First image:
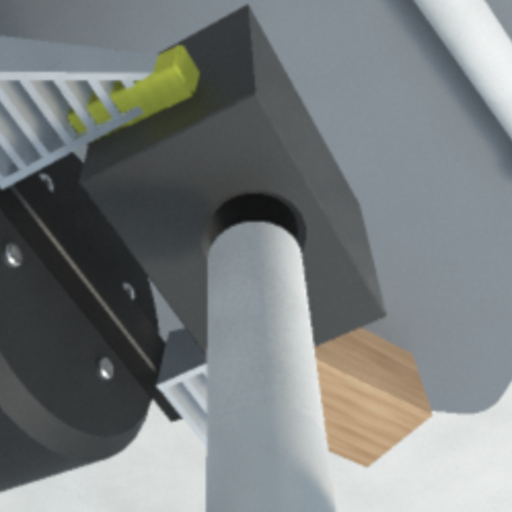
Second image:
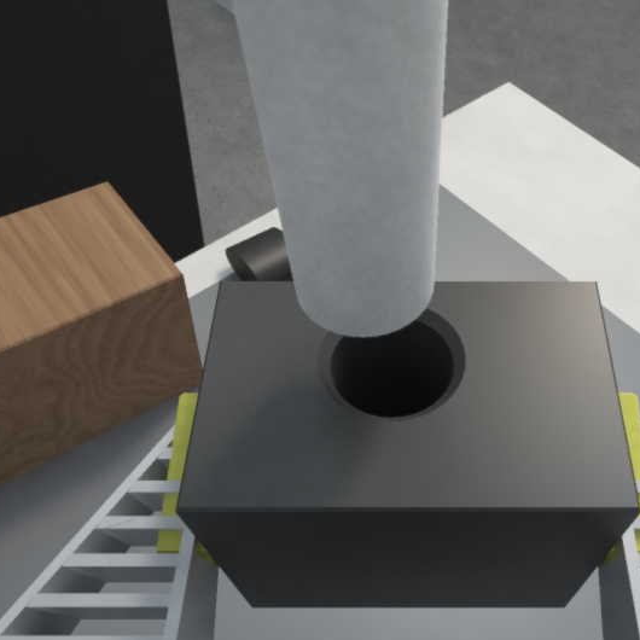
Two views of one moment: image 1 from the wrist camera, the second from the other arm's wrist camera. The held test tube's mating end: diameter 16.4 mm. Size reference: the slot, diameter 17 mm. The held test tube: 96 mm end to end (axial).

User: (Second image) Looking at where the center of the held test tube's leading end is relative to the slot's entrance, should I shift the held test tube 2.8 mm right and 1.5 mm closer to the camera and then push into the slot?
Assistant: Yes. It's already straight, so go ahead.
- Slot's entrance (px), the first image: (253, 236)
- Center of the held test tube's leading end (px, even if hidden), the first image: (254, 258)
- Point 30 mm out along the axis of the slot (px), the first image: (259, 334)
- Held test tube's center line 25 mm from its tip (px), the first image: (260, 347)
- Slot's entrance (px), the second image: (391, 358)
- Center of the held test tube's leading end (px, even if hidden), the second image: (365, 288)
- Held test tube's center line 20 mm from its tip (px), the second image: (353, 140)
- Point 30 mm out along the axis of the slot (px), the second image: (384, 171)
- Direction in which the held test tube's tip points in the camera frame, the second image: [0.00, 0.50, 0.86]
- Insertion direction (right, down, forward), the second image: [0.00, 0.50, 0.86]
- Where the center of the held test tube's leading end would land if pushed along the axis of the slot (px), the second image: (370, 350)
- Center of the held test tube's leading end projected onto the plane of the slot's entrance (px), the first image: (252, 221)
